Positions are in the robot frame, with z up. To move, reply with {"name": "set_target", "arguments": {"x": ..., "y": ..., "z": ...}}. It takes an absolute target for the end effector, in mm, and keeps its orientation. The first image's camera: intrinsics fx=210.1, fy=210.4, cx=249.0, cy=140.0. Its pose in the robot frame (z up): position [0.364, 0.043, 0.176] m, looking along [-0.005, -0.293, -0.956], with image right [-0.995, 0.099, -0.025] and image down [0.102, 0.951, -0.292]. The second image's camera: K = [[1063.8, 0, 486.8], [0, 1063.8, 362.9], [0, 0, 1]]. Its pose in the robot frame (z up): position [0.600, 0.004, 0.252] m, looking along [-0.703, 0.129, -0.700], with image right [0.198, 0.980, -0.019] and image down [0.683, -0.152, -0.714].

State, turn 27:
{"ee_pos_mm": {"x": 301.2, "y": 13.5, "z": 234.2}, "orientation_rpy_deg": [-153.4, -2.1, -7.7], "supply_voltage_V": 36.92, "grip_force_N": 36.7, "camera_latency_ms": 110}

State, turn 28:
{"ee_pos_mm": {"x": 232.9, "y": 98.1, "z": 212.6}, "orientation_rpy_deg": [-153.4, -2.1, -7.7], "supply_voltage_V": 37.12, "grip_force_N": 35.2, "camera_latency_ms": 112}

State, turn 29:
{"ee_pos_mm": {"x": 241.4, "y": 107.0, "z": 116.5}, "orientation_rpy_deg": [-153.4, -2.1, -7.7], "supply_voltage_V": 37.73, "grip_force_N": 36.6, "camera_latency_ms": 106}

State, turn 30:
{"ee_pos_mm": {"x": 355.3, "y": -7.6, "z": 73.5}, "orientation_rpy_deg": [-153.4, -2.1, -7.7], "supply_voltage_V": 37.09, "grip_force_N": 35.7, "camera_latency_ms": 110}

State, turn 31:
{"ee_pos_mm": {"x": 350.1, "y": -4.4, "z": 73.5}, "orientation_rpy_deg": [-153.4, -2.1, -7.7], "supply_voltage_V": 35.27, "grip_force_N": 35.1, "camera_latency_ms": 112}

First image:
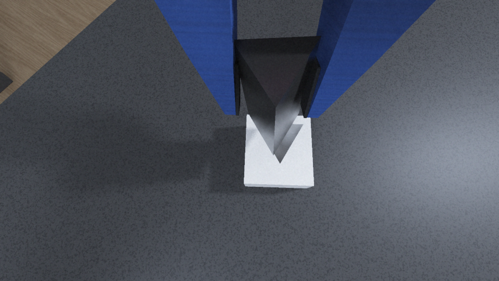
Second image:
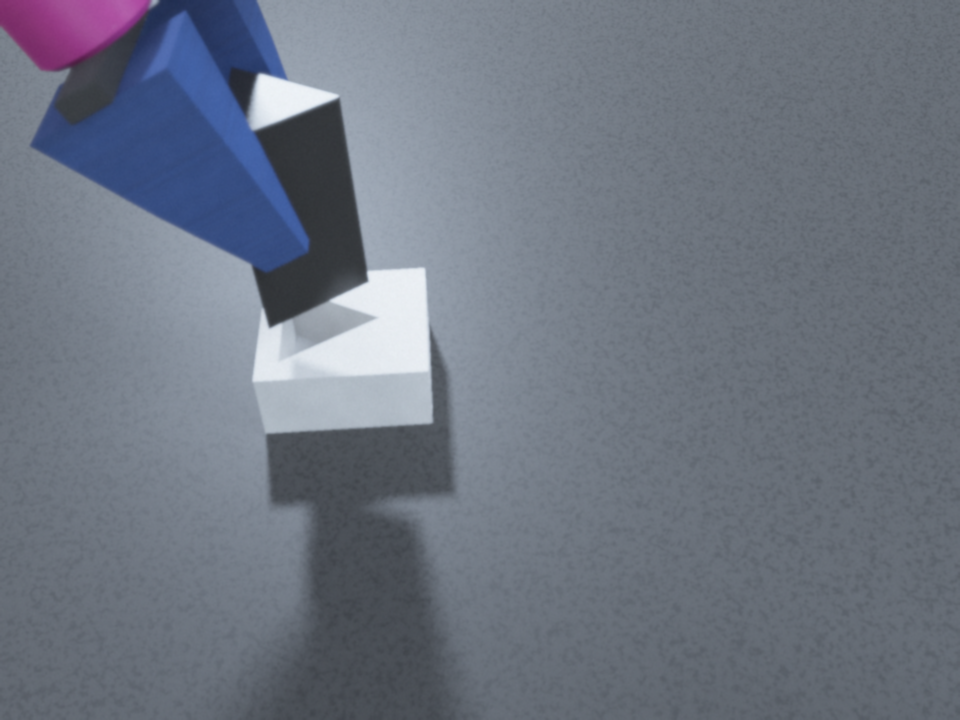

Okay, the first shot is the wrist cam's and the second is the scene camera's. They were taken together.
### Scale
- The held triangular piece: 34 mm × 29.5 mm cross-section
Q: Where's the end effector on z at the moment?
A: 73.5
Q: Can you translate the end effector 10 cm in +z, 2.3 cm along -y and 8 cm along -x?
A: {"name": "set_target", "arguments": {"x": 270.1, "y": -27.4, "z": 173.5}}
